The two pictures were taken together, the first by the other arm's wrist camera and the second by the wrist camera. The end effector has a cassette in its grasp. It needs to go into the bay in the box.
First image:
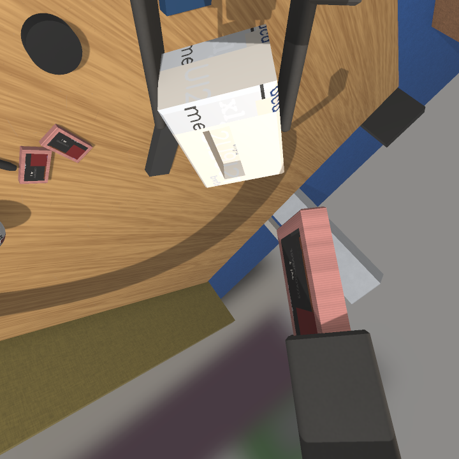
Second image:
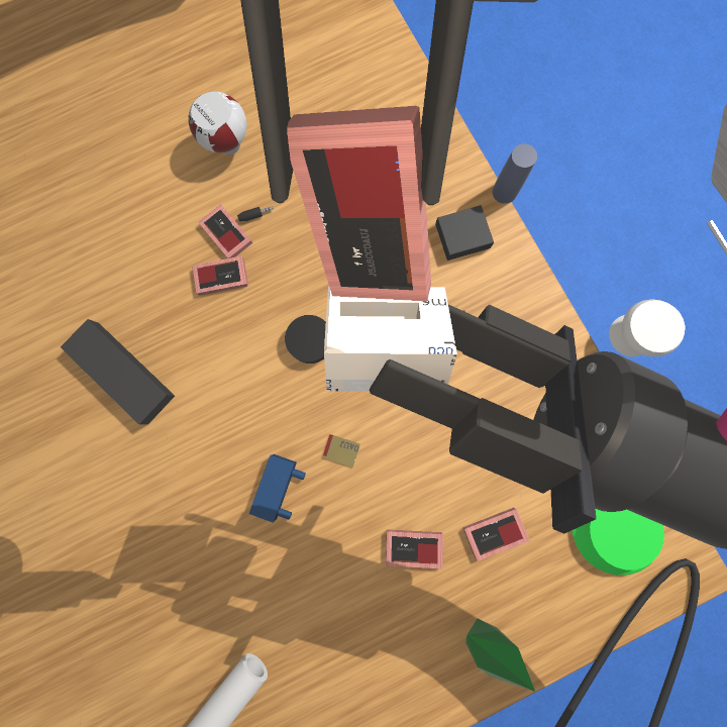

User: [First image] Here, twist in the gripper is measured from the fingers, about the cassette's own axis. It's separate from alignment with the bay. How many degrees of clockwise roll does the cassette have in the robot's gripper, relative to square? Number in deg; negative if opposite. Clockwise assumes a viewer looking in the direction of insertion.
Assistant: +15
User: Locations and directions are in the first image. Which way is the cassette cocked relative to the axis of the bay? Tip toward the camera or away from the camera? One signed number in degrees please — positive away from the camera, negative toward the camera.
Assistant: -11
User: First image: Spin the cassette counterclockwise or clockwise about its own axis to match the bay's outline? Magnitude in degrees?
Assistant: 15° counterclockwise
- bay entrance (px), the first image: x=226, y=156
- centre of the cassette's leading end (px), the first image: x=297, y=219
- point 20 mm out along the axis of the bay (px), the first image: x=230, y=201
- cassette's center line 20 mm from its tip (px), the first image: x=307, y=276
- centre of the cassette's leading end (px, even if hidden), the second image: x=381, y=291
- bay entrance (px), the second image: x=379, y=310
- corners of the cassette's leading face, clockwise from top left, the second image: x=340, y=282, x=429, y=286, x=425, y=301, x=334, y=296
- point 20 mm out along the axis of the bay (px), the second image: x=382, y=271
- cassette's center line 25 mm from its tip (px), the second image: x=368, y=224
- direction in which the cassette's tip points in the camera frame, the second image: [0.17, 0.61, 0.77]
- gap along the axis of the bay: 30.6 mm
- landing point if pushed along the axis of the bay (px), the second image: x=377, y=352
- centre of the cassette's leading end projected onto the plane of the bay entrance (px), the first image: x=283, y=147
